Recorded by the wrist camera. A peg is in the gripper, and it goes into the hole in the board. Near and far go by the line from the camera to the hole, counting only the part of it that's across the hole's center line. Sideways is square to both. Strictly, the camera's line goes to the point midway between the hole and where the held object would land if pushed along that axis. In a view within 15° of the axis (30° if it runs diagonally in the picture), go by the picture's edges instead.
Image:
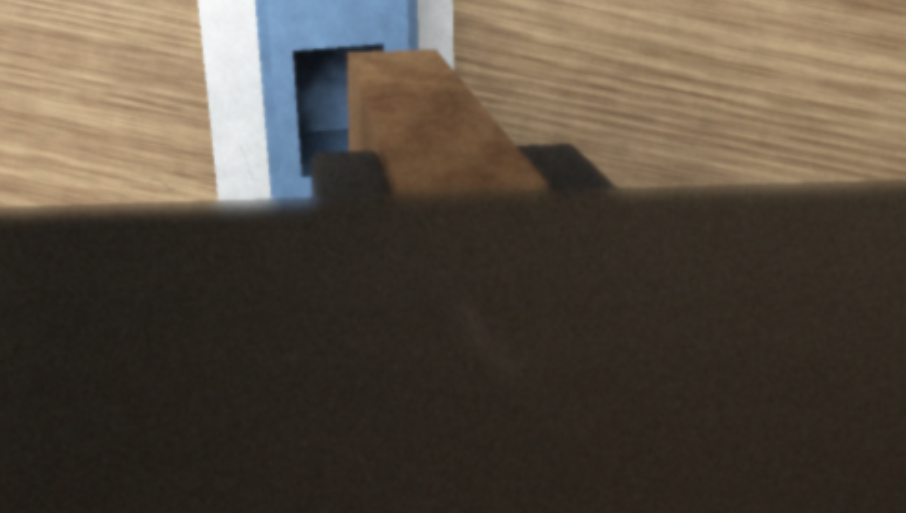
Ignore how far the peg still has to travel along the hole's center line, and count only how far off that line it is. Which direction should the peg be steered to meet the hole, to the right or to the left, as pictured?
It should be steered to the left.
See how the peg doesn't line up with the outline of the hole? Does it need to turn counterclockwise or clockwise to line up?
counterclockwise
